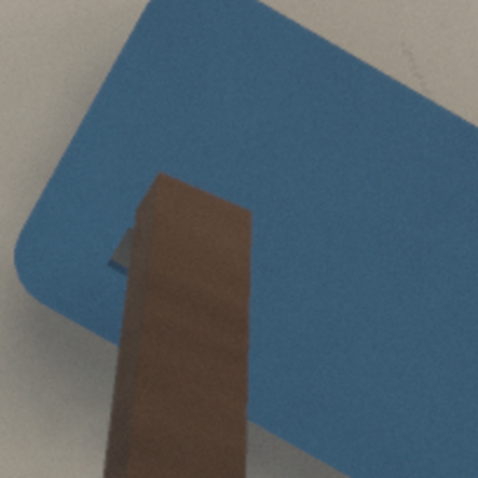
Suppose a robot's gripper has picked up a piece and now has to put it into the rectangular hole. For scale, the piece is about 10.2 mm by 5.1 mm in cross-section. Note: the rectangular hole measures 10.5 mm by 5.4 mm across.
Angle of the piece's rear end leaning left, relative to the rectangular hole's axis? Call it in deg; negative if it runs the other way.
+3

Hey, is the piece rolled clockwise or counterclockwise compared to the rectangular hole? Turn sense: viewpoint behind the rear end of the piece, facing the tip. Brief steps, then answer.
Across its tip, its midline runs from (147, 190) to (239, 230)
Matched to the rectangular hole, that would run from (148, 188) to (237, 232)
So it's rolled about 3° counterclockwise
Final answer: counterclockwise

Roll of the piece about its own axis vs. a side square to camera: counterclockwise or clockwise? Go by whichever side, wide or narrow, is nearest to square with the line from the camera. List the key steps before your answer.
Across its tip, its midline runs from (147, 190) to (239, 230)
Square to the camera, that would run from (142, 207) to (245, 212)
So it's rolled about 24° clockwise
Final answer: clockwise

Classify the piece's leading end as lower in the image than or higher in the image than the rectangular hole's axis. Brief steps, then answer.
Tip at (193, 210), rectangular hole at (154, 267)
Gap along the axis ≈ 28.2 mm
Pushed straight in, it lands at (185, 179)
Its miss has a component of 88.1 px up in the image
Scale that way ≈ 8.27 px/mm
Offset = 88.1 / 8.27 = 10.7 mm
Final answer: higher

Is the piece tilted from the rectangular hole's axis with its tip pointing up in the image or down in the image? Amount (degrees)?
up, 28 degrees
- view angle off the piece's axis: 36 degrees
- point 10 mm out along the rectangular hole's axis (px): (155, 282)
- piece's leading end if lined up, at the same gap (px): (156, 314)
